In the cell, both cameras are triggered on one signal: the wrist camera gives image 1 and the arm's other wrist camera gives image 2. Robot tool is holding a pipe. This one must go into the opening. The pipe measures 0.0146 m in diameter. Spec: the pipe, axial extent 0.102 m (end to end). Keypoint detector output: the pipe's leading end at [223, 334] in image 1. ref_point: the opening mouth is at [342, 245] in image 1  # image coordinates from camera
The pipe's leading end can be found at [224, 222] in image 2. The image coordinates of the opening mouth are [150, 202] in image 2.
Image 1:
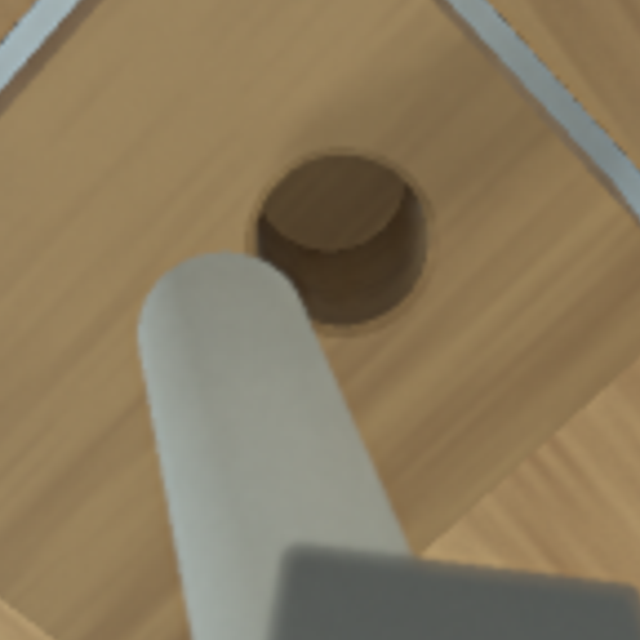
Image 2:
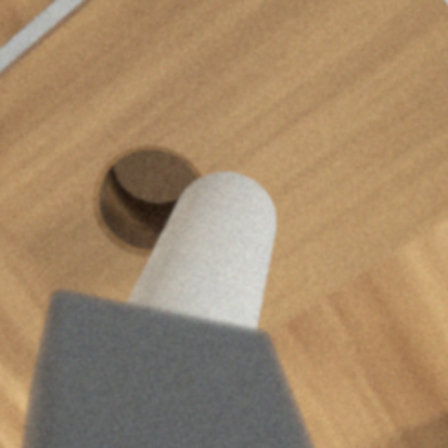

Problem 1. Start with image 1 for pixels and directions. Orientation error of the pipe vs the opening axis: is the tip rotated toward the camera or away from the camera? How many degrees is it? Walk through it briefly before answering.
Tip at [223, 334]
30 mm back along its center line: [269, 484]
If it were straight, that would be at [220, 481]
The difference has a component of 7.7 px away from the camera
At about 12.79 px/mm, that's 7.7 / 12.79 = 0.6 mm
Its tail end leans asin(0.6 / 30) = 1° that way, so its tip points toward the camera
Answer: Toward, 1 deg

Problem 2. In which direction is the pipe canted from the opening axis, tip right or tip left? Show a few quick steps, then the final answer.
Tip at [223, 334]
30 mm back along its center line: [269, 484]
If it were straight, that would be at [220, 481]
The difference has a component of 48.2 px right
At about 14.1 px/mm, that's 48.2 / 14.1 = 3.4 mm
Its tail end leans asin(3.4 / 30) = 7° that way, so its tip points left
Answer: Left

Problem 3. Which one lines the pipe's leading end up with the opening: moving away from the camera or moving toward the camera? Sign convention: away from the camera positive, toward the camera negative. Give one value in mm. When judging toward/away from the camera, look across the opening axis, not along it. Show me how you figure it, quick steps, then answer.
Image 1: tip at [223, 334], opening at [342, 245]
Image 2: tip at [224, 222], opening at [150, 202]
Let g be the gap along the axis, d the offset away from image 1's camera, and s the offset to the right in image 1
s ≈ -11.3 mm
In image 1 it looks 5.5 mm out along the axis: 0.3 g + 0.95 d + 0.11 s = 5.5
In image 2 it looks 0.8 mm out along the axis: 0.32 g - 0.94 d + 0.1 s = 0.8
Solving: g = 13.9 mm, d = 2.7 mm
Answer: -2.7
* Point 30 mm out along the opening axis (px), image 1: [364, 361]
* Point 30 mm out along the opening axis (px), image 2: [137, 275]
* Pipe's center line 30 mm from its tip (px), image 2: [198, 300]
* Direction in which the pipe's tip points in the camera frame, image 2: [0.20, -0.42, 0.89]
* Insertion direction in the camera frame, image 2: [0.09, -0.45, 0.89]
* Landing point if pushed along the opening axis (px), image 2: [224, 191]
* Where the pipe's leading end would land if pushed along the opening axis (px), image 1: [224, 281]

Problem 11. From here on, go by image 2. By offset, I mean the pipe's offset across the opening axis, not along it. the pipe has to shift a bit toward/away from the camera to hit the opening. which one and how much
away, 2.7 mm
